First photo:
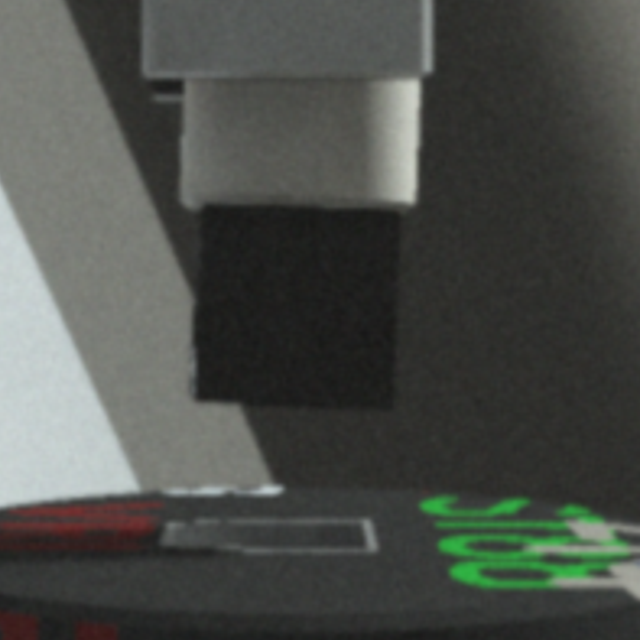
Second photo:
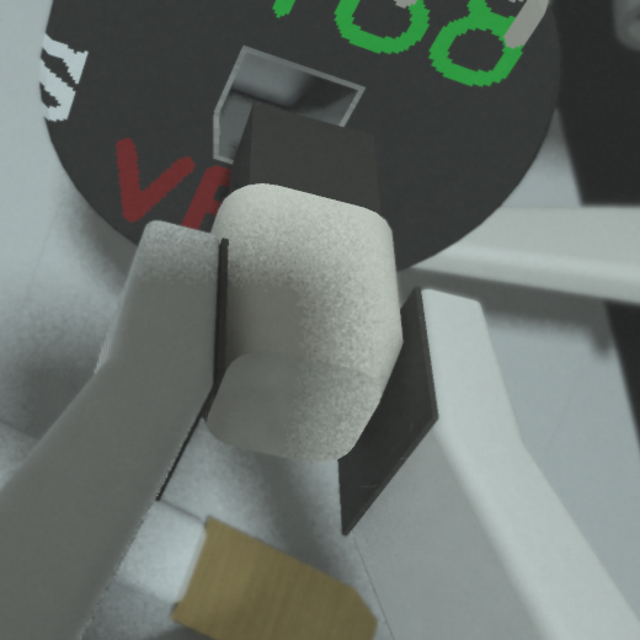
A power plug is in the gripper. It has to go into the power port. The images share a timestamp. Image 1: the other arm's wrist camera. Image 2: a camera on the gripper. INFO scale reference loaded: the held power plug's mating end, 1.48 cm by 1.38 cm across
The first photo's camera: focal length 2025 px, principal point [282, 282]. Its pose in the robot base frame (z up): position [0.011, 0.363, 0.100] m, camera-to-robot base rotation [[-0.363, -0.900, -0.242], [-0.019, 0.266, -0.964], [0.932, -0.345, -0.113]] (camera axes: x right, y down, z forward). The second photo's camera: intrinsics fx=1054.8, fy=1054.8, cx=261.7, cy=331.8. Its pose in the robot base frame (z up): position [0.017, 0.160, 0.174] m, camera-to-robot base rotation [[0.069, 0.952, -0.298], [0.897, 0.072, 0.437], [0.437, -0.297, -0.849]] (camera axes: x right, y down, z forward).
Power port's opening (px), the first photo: [268, 534]
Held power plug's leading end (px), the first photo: [286, 402]
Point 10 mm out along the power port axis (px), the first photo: [269, 407]
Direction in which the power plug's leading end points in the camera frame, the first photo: [-0.04, 1.00, -0.01]
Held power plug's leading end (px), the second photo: [293, 170]
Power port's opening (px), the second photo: [278, 120]
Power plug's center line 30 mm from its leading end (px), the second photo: [292, 362]
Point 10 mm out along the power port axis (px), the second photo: [279, 173]
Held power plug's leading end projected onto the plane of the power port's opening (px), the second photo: [291, 115]
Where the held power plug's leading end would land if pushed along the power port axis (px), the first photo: [286, 536]
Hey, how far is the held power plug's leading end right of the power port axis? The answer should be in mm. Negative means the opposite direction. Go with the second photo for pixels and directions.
1.6
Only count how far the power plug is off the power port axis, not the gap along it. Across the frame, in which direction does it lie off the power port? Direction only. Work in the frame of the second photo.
right
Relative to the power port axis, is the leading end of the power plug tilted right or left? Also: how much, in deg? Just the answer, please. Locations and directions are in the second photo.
Right, 1°
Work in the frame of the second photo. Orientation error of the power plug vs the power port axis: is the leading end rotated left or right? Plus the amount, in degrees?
Right, 1°
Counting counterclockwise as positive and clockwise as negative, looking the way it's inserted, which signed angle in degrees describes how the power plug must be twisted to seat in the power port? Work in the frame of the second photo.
-5°
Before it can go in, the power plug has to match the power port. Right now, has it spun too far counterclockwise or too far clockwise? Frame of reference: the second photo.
counterclockwise
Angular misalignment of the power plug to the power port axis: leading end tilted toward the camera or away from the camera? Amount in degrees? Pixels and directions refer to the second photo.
Away, 3°
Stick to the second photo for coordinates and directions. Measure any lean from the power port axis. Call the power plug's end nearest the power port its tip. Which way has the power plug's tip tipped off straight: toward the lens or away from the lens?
Away from the lens, by 3°.
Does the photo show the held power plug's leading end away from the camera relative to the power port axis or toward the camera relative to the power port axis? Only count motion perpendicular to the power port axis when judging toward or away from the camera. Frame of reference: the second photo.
Toward
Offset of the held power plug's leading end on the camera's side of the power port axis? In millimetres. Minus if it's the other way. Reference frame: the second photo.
0.8
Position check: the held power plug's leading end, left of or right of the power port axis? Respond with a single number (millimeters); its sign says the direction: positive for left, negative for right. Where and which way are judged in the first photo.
-1.4
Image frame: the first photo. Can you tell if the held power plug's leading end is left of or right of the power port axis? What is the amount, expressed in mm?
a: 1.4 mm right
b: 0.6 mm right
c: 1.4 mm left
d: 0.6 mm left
a
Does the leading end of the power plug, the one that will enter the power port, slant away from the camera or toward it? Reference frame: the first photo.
toward
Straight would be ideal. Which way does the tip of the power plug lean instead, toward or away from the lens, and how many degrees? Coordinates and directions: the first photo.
Toward the lens, 2°
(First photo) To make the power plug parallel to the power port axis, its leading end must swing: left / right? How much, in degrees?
Right, 2°
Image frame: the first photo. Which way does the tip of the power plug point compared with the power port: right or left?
Left
